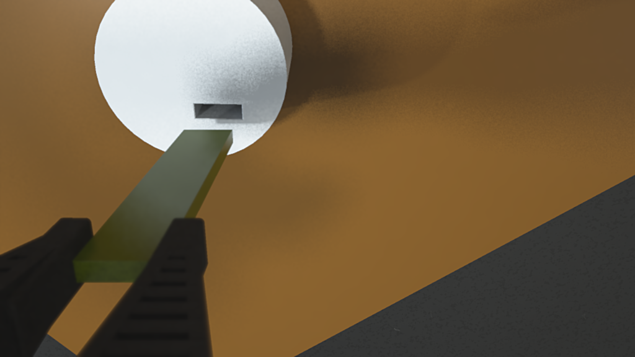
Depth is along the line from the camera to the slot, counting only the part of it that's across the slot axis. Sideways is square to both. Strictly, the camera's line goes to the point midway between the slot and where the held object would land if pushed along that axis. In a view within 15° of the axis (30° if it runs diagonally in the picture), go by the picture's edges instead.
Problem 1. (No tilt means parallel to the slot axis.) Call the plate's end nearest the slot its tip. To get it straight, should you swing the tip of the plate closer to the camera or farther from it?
closer
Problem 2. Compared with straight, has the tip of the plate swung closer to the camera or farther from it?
farther
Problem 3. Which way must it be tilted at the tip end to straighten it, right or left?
left
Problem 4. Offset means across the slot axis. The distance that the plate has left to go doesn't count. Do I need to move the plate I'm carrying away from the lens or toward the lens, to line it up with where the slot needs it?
I need to move it toward the lens.
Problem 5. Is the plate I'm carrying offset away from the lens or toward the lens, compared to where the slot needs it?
It's offset away from the lens.
